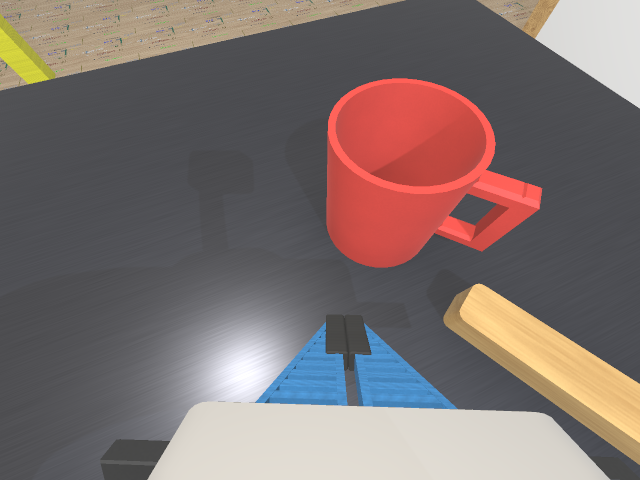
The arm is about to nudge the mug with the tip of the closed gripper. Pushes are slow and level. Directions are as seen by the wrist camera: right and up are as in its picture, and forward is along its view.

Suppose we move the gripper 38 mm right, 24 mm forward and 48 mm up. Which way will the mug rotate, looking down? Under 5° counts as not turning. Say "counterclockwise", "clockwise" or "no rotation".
counterclockwise
